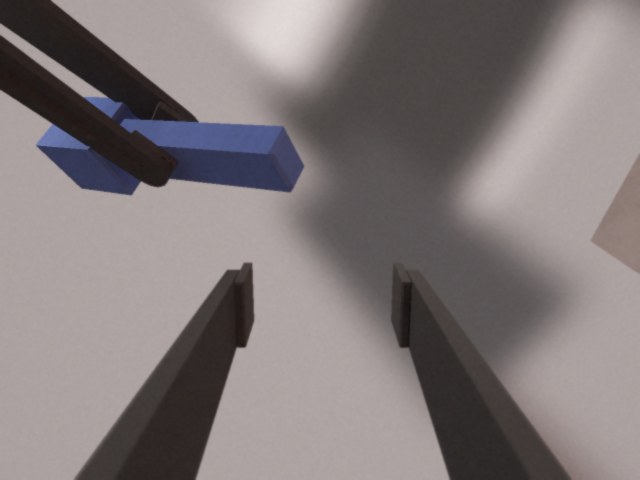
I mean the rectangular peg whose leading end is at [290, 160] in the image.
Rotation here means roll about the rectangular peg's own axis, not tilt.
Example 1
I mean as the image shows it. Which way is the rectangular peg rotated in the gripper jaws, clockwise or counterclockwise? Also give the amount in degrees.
7° counterclockwise
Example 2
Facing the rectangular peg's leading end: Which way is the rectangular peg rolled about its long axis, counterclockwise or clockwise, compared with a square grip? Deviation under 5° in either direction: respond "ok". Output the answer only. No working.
Counterclockwise
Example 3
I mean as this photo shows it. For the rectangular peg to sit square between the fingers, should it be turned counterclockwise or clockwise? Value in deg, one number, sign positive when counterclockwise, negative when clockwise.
-7
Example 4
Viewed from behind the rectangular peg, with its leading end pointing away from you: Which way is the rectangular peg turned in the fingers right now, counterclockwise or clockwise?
Clockwise
